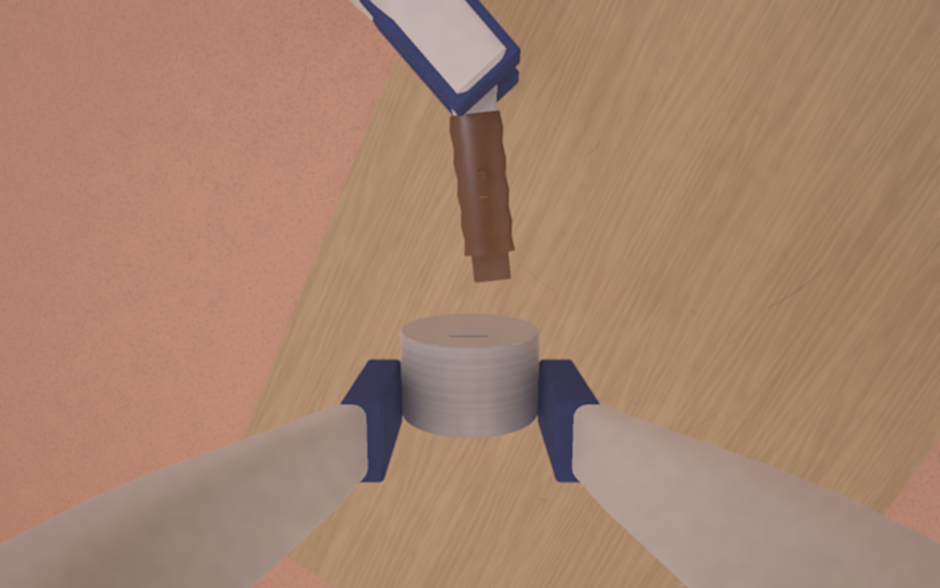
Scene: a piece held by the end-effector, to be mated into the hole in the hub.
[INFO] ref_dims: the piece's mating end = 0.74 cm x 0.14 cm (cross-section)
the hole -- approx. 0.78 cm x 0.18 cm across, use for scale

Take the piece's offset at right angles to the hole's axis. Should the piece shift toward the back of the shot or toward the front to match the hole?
Toward the front
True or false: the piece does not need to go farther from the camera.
True
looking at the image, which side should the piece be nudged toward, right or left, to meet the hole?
left
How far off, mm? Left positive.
-5 mm
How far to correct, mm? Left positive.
5 mm
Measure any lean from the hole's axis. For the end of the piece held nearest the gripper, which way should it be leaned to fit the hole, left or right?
right
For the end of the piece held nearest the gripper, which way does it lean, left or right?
left
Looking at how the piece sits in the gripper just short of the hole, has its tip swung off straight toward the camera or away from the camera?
Its tip has swung 5° away from the camera.
